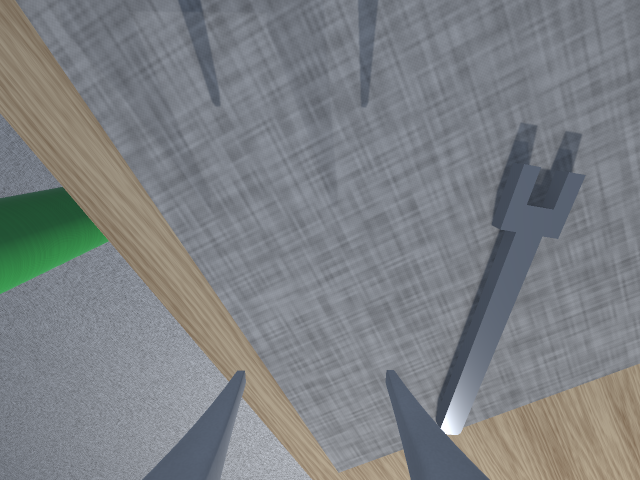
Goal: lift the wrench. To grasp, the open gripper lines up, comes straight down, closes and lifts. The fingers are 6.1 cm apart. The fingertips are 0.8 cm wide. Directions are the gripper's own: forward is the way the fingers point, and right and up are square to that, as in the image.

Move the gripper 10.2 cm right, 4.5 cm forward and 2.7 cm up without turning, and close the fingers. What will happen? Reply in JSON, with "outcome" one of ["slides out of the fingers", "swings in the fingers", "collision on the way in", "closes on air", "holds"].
{"outcome": "holds"}

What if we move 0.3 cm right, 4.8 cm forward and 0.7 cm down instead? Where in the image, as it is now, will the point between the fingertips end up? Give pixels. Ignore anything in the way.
(321, 326)

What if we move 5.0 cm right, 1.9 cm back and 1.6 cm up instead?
(455, 378)

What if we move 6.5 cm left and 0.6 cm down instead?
(167, 387)

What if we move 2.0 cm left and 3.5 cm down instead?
(273, 436)

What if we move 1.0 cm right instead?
(339, 376)

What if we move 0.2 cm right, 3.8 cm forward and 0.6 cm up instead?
(319, 315)
